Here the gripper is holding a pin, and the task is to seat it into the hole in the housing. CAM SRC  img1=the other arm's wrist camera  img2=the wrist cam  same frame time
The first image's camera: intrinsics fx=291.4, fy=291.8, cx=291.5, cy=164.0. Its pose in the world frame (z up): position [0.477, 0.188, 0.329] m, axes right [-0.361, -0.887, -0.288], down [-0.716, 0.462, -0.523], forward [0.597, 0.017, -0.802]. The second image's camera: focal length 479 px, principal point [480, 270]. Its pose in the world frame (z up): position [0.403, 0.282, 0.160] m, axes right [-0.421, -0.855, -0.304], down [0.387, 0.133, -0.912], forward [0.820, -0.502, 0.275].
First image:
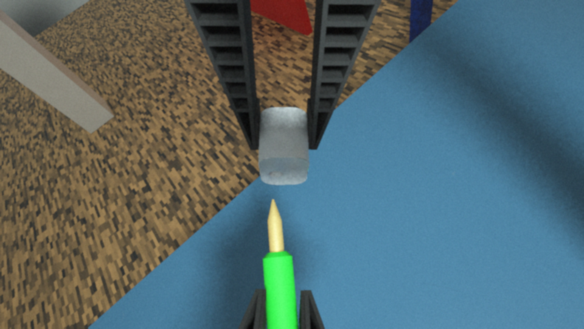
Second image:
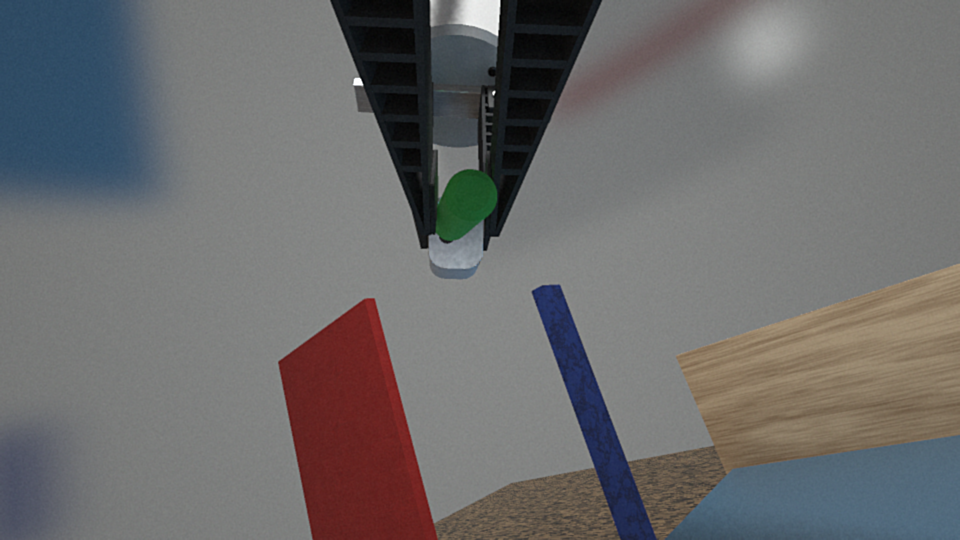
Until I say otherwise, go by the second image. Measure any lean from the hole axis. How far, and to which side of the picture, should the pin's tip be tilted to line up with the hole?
5° to the right
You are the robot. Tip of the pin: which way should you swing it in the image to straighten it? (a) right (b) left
a
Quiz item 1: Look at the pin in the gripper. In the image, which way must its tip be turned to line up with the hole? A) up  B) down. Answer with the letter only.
B
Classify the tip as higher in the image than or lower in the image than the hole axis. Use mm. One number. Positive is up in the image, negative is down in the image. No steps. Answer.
-1.2
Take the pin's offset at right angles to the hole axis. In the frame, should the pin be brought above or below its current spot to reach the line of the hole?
Above
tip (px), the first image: [273, 199]
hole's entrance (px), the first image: [276, 174]
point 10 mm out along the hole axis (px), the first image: [275, 195]
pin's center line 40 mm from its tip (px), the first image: [280, 302]
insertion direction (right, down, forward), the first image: [-0.02, -0.90, 0.43]
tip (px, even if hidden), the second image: [444, 231]
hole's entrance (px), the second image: [447, 235]
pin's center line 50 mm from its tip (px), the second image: [462, 207]
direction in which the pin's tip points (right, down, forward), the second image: [-0.17, 0.04, 0.99]
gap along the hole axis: 11.2 mm
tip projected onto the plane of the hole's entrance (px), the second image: [443, 238]
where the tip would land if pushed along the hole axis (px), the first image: [273, 175]
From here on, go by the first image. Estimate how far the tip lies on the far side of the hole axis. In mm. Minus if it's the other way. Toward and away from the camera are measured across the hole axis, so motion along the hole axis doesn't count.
+1.3
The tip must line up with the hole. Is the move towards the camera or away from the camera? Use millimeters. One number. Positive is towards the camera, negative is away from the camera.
+1.3
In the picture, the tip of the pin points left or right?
left
